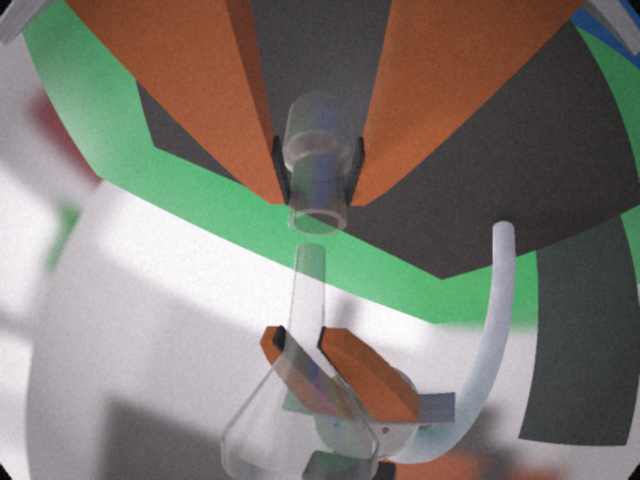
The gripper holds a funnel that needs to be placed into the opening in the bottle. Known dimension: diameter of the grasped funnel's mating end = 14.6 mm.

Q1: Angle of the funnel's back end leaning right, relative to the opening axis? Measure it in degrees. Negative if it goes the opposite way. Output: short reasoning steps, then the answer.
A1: Leading end at (311, 248)
50 mm back along its center line: (303, 377)
If it were straight, that would be at (307, 377)
The difference has a component of 4.2 px left
At about 2.8 px/mm, that's 4.2 / 2.8 = 1.5 mm
Its back end leans asin(1.5 / 50) = 2° that way, so its leading end points right
=> -2
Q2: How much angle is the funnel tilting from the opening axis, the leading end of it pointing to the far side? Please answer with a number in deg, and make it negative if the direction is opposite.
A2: 0
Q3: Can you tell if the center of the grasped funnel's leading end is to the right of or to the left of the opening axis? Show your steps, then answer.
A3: Leading end at (311, 248), opening at (317, 224)
Gap along the axis ≈ 11.6 mm
Pushed straight in, it lands at (312, 222)
Its miss has a component of 5.0 px left
Scale that way ≈ 2.36 px/mm
Offset = 5.0 / 2.36 = 2.1 mm
=> Left
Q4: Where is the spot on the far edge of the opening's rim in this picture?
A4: (316, 234)
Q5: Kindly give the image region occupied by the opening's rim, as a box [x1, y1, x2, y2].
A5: [294, 213, 339, 234]
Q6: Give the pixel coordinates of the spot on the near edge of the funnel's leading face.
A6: (311, 242)
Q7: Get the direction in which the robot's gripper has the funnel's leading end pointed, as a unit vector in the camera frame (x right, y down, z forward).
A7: [0.05, -0.91, 0.41]
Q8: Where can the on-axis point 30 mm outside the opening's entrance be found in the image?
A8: (315, 294)
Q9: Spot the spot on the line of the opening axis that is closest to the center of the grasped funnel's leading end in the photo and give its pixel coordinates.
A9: (316, 249)
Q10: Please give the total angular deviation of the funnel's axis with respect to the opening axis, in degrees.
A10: 2°
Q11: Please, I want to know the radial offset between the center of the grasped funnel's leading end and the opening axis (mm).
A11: 2.5 mm
